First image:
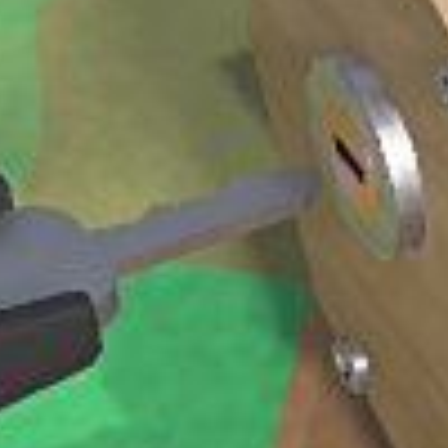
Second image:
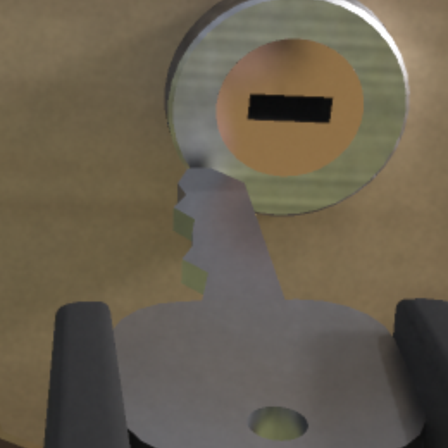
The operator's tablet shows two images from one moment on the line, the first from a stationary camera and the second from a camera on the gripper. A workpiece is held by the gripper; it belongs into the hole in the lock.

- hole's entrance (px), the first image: [350, 160]
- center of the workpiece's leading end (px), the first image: [316, 177]
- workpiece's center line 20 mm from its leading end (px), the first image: [136, 241]
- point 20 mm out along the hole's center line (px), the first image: [166, 224]
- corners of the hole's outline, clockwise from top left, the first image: [333, 131], [364, 169], [366, 189], [336, 150]
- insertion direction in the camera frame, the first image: [0.90, -0.35, 0.28]
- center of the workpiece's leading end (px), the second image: [199, 179]
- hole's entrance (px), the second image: [290, 108]
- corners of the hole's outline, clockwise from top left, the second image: [249, 93], [333, 97], [329, 123], [247, 119]
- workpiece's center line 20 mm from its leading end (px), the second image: [231, 290]
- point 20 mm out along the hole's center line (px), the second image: [332, 210]
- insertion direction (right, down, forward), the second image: [-0.07, -0.34, 0.94]
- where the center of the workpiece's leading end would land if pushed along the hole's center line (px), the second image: [197, 174]
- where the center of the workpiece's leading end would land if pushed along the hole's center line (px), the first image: [325, 173]
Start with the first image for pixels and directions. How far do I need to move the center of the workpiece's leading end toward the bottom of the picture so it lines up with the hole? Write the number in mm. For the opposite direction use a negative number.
0
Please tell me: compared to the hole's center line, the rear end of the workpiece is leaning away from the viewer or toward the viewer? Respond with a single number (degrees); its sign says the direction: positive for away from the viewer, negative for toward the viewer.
-0.5
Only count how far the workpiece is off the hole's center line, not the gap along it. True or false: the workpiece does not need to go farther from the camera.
True
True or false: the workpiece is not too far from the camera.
False
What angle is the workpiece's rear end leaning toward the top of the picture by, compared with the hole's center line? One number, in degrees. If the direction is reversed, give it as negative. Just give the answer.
-0.4
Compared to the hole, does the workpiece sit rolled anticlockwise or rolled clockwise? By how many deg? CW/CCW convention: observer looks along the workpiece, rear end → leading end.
2.8 deg anticlockwise
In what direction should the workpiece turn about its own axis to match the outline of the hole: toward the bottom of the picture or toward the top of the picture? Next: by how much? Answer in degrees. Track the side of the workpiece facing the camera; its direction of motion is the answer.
2.8 deg down
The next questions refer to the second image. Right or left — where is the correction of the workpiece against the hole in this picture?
Right
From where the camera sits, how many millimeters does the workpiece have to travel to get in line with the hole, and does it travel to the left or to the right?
9 mm, to the right
